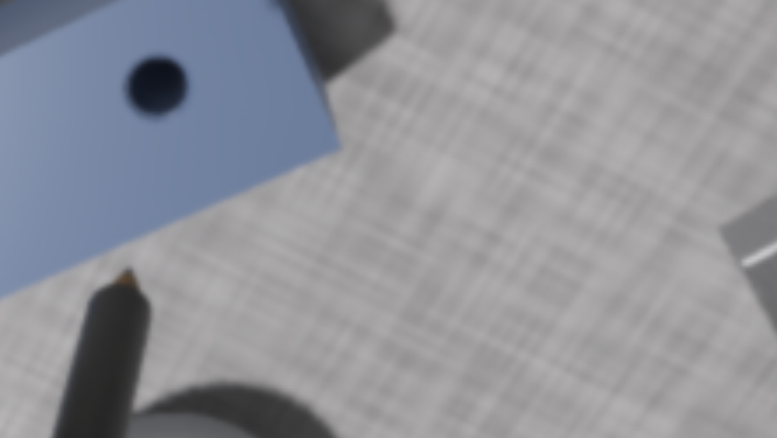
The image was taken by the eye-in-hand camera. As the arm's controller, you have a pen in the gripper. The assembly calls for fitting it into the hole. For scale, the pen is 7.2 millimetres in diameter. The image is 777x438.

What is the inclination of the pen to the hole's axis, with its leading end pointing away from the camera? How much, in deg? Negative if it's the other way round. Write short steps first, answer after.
Leading end at (129, 270)
30 mm back along its center line: (100, 390)
If it were straight, that would be at (128, 383)
The difference has a component of 7.4 px away from the camera
At about 9.03 px/mm, that's 7.4 / 9.03 = 0.8 mm
Its back end leans asin(0.8 / 30) = 2° that way, so its leading end points toward the camera
Answer: -2
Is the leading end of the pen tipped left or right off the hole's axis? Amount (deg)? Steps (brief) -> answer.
Leading end at (129, 270)
30 mm back along its center line: (100, 390)
If it were straight, that would be at (128, 383)
The difference has a component of 28.0 px left
At about 10.0 px/mm, that's 28.0 / 10.0 = 2.8 mm
Its back end leans asin(2.8 / 30) = 5° that way, so its leading end points right
Answer: 5° right
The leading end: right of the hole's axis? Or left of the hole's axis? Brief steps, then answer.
Leading end at (129, 270), hole at (158, 87)
Gap along the axis ≈ 53.0 mm
Pushed straight in, it lands at (131, 122)
Its miss has a component of 27.4 px left
Scale that way ≈ 7.46 px/mm
Offset = 27.4 / 7.46 = 3.7 mm
Answer: Left
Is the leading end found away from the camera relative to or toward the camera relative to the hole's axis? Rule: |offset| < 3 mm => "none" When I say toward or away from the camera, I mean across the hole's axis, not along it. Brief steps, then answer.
Leading end at (129, 270), hole at (158, 87)
Gap along the axis ≈ 53.0 mm
Pushed straight in, it lands at (131, 122)
Its miss has a component of 34.1 px away from the camera
Scale that way ≈ 7.21 px/mm
Offset = 34.1 / 7.21 = 4.7 mm
Answer: Away
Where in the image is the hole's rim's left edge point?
(128, 88)
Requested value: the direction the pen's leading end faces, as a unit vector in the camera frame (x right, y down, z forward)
[0.18, -0.50, 0.85]
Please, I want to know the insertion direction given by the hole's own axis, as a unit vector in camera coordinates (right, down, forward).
[0.09, -0.47, 0.88]
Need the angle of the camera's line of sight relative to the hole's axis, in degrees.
17
